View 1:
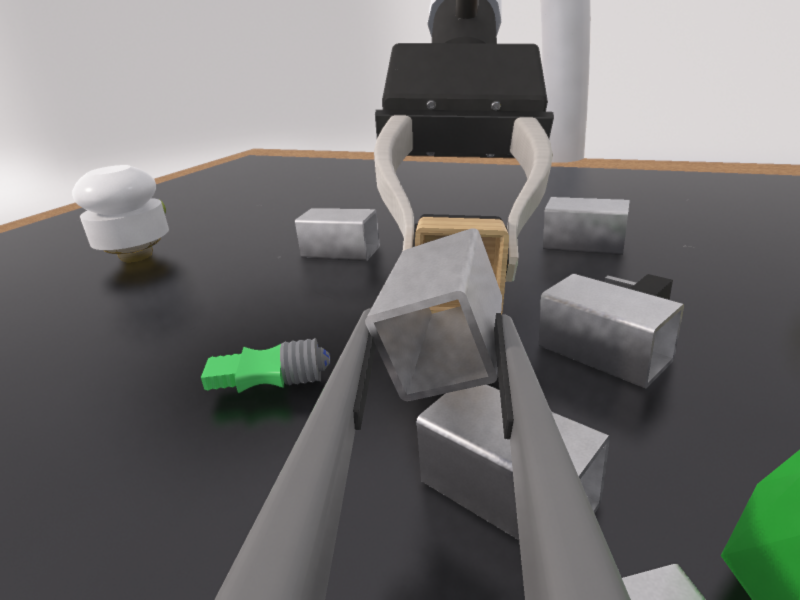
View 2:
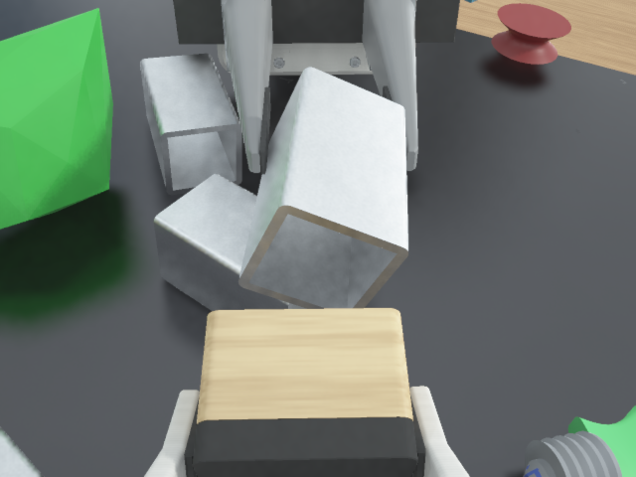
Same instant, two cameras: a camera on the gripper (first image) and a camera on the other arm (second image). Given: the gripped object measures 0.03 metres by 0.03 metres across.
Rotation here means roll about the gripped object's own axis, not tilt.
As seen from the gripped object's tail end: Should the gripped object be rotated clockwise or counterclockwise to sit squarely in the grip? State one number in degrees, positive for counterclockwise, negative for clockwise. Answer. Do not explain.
-23
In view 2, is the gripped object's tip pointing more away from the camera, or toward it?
toward
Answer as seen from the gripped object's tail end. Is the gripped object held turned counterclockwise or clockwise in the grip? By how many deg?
23° counterclockwise
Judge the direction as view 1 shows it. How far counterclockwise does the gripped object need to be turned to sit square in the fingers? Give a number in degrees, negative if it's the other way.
-23
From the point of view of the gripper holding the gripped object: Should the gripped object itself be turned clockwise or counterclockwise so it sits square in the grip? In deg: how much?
23° clockwise
